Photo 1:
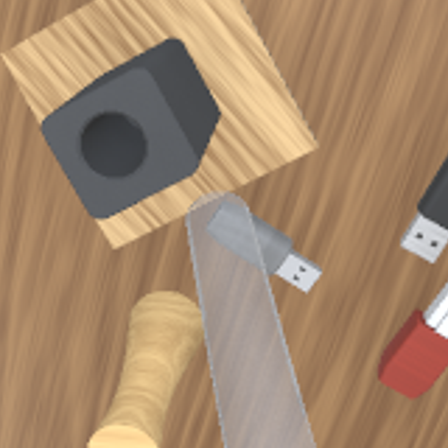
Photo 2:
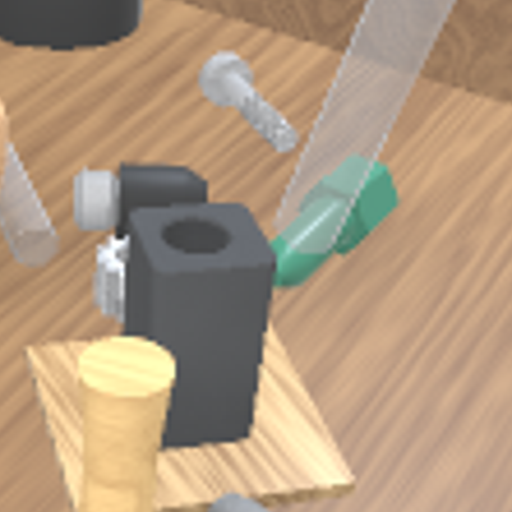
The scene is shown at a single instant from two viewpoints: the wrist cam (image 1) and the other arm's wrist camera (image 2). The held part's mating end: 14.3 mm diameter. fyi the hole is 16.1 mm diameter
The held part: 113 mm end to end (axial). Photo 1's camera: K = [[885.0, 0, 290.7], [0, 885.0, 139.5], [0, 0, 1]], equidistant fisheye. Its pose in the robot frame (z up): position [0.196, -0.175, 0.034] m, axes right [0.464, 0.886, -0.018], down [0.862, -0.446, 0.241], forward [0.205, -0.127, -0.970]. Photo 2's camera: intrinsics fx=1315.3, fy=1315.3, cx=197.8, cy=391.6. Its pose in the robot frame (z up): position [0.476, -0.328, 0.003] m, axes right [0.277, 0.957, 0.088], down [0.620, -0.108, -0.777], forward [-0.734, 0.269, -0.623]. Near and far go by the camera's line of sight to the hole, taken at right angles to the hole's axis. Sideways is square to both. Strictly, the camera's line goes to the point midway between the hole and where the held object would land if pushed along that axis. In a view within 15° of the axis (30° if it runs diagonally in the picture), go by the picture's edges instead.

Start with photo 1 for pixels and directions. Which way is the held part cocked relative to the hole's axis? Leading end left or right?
Left

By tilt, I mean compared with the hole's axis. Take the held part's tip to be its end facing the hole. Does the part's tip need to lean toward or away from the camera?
It needs to lean away from the camera.

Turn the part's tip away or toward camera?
away

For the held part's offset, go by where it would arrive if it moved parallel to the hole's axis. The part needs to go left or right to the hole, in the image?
Left
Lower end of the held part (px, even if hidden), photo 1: [217, 216]
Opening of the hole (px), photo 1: [112, 146]
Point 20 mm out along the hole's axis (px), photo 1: [92, 170]
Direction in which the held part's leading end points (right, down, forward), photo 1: [-0.19, -0.47, 0.86]
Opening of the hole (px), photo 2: [195, 234]
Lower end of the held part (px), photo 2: [304, 231]
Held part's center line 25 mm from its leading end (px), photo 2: [339, 154]
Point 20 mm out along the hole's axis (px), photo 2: [203, 160]
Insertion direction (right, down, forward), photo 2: [-0.09, 0.78, 0.62]
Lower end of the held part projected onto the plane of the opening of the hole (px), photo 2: [296, 281]
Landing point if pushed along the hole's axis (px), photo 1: [223, 197]
